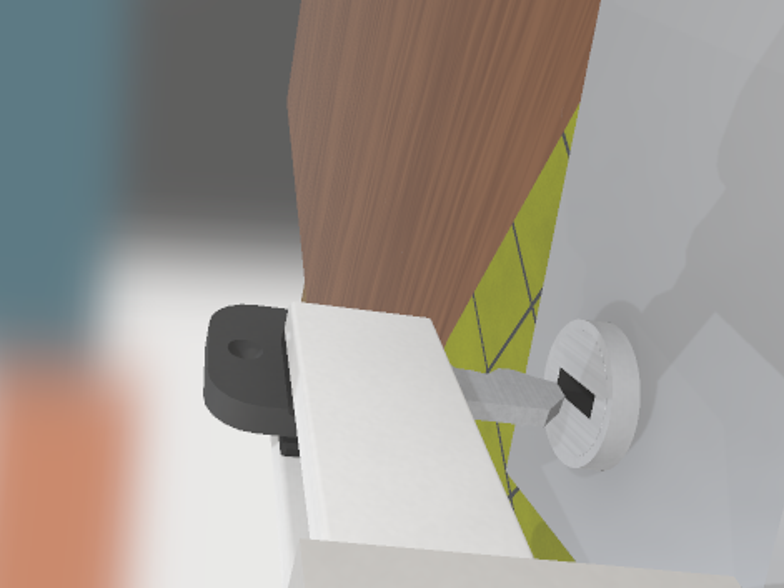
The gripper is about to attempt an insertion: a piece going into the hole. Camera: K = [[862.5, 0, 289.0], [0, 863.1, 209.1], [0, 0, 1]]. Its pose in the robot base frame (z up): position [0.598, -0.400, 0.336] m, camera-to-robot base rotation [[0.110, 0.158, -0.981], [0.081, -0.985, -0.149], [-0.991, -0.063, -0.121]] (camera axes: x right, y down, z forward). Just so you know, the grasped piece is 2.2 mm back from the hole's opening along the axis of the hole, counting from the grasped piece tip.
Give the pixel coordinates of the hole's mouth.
[574, 392]
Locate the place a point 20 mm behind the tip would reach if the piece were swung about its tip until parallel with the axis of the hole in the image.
[393, 379]
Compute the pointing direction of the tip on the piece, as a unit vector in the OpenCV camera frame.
[0.98, 0.14, 0.13]
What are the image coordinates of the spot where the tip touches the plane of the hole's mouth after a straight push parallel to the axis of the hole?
[575, 399]
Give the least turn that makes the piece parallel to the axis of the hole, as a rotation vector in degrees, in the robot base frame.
[0, 0, 0]
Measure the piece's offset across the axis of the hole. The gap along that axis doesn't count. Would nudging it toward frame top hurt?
No
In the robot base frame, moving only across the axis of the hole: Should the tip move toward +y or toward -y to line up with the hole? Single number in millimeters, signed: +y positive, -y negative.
0.7
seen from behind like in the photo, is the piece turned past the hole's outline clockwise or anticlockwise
clockwise
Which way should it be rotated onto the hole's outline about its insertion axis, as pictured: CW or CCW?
CCW
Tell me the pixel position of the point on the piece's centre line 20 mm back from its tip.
[393, 379]
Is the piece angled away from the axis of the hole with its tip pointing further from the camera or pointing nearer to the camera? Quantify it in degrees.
0°
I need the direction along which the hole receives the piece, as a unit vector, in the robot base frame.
[0.00, -0.07, -1.00]
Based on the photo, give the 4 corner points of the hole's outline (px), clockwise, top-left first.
[560, 366], [595, 395], [590, 419], [555, 389]
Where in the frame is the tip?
[557, 397]
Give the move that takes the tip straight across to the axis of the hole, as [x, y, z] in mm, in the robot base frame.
[-0.5, 0.7, -0.1]
